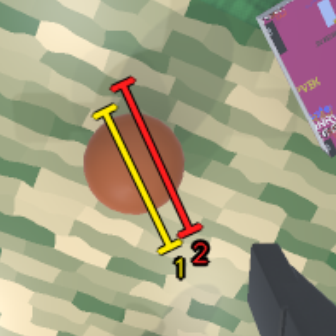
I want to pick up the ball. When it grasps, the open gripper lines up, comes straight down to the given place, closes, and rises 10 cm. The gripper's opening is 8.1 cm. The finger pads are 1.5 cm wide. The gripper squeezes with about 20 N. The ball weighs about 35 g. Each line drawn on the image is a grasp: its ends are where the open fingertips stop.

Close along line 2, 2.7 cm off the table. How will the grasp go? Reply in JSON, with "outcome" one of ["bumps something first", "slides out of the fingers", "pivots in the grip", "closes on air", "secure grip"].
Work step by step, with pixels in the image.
Open fingertips: (122, 84) and (189, 230)
Way in: clear.
The fingers overlap it by 2.1 cm from their tips.
Width at the pads: 4.5 cm
Once gripped, the pads press on it about 15° from head-on.
Weight: about 35 g
Center of mass: (134, 163), 1.1 cm horizontally from the middle of where it's gripped
The pads can hold that.
Answer: {"outcome": "secure grip"}
